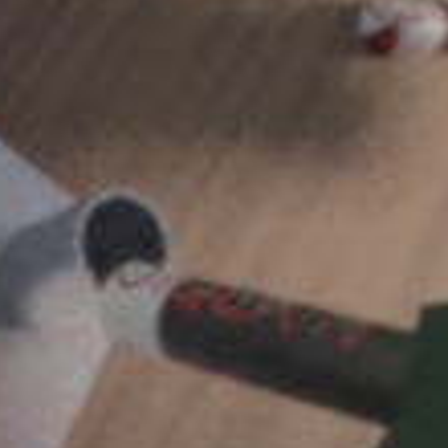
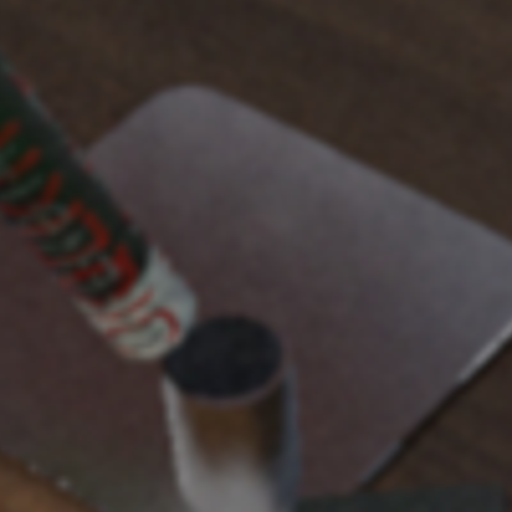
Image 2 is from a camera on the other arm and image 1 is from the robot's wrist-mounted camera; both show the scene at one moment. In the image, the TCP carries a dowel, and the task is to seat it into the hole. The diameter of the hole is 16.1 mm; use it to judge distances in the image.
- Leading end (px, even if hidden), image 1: x=126, y=303
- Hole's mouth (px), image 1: x=124, y=245
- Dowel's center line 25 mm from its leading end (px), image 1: x=235, y=334
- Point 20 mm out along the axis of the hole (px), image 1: x=194, y=218
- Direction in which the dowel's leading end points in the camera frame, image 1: [-0.82, -0.22, 0.53]
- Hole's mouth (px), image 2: x=226, y=356
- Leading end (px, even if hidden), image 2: x=156, y=323
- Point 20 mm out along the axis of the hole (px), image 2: x=215, y=259
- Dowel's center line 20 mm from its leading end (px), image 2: x=92, y=246
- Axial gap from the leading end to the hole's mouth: 0.0037 m
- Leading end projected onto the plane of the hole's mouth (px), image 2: x=159, y=341
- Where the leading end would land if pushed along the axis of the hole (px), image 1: x=114, y=307

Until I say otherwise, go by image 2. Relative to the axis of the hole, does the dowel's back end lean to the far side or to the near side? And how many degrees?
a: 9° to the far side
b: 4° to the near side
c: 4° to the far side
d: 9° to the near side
b

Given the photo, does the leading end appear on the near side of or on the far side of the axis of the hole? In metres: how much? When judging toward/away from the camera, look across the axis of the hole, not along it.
0.0048 m to the far side

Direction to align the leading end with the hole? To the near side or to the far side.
Near side

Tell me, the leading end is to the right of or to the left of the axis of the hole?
Left

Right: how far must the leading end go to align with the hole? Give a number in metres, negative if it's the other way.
0.0092
